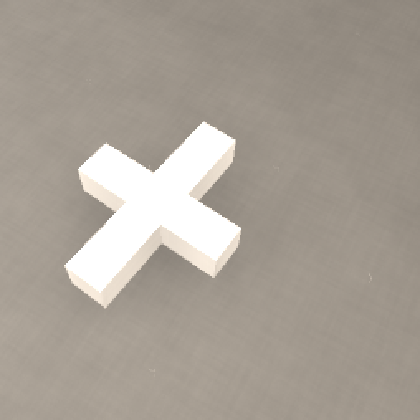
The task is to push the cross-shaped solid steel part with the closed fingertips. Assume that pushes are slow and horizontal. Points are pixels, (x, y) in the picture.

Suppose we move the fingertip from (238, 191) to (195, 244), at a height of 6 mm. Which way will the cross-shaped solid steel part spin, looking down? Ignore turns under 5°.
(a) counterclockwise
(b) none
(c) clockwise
c
